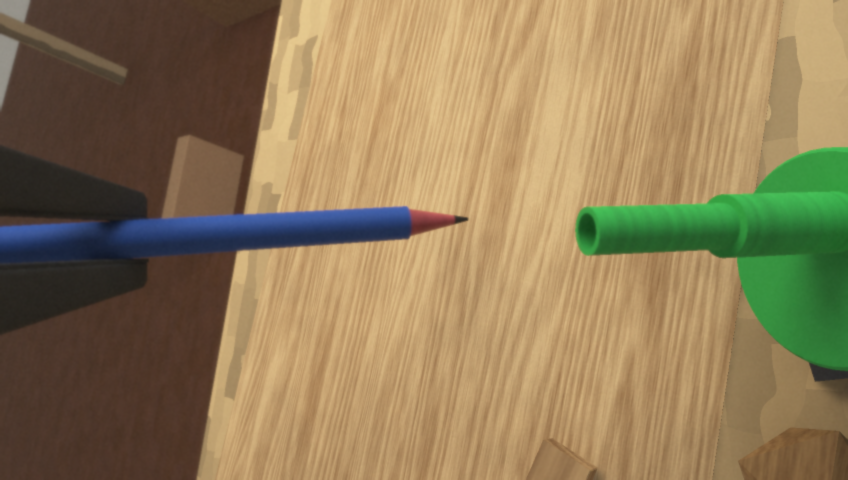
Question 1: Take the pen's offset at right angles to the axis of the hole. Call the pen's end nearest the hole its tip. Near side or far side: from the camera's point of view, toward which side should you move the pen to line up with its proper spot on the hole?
Near side
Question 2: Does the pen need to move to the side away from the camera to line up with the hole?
No
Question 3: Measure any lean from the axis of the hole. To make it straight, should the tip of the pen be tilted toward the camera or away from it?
The tip should be tilted 5° toward the camera.
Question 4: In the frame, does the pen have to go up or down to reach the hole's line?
It has to go down in the frame.
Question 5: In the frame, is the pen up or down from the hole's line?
It's up from the line in the frame.
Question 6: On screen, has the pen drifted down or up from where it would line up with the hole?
Up
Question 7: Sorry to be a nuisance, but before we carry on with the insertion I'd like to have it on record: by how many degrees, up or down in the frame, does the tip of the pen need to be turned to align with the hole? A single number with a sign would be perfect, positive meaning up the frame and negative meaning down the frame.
-2°
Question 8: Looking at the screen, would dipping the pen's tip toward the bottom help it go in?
Yes
